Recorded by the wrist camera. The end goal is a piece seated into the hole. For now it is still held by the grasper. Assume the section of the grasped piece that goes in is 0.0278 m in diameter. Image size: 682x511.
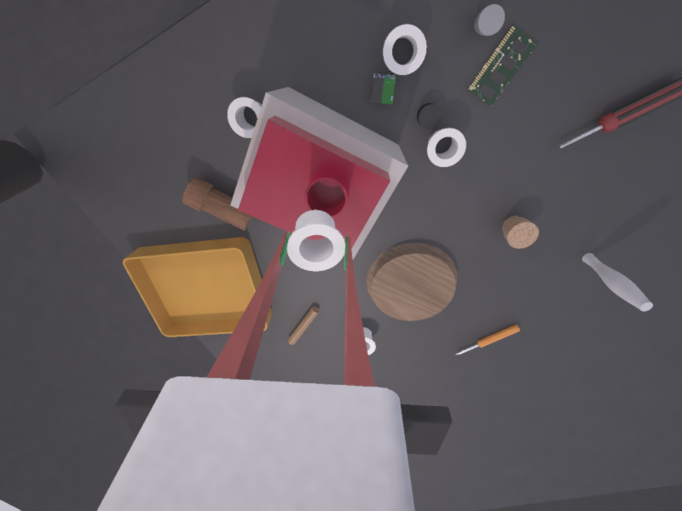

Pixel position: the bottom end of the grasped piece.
(315, 227)
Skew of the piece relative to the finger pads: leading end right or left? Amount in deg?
Left, 7°
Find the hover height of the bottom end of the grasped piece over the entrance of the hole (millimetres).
21.3 mm
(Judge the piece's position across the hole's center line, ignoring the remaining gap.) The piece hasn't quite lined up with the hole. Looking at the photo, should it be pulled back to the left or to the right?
It should be pulled back to the right.
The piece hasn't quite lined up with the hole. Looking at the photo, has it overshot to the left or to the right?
It has overshot to the left.
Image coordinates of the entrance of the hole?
(326, 199)
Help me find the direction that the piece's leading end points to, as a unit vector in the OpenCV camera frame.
[-0.09, -0.61, 0.79]
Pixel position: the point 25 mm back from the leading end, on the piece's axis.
(316, 248)
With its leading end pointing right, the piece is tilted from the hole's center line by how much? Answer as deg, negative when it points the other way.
-10
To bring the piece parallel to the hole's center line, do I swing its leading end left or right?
Right
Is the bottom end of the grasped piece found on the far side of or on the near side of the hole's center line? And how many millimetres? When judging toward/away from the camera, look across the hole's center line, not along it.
Far side, 14.3 mm
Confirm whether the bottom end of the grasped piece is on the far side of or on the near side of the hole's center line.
Far side
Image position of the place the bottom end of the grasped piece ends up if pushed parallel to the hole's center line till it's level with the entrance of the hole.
(318, 215)
